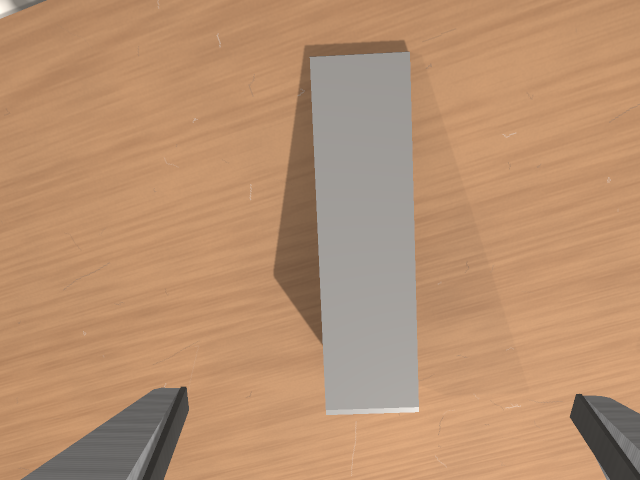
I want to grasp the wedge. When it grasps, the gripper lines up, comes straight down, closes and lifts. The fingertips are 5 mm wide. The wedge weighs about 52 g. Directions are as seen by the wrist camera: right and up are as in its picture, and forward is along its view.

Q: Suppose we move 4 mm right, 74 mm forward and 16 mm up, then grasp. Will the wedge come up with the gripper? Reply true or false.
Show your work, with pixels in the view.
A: Open fingertips: (264, 268) and (460, 272)
Their height above the table: 16 mm
Way in: clear.
The fingers overlap it by 7 mm from their tips.
Width at the pads: 28 mm
Once gripped, the pads press on it head-on.
Weight: about 52 g
Center of mass: (365, 274), 3 mm horizontally from the middle of where it's gripped
The pads can hold that.
Answer: true

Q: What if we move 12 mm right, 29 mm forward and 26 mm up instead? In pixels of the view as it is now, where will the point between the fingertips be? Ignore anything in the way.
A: (418, 239)

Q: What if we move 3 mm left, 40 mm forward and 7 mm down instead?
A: (346, 377)

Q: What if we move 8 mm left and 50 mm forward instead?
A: (326, 337)

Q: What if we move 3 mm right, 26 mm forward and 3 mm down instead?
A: (380, 374)

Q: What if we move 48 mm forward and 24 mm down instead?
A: (357, 430)

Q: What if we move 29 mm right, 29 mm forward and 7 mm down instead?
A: (497, 390)
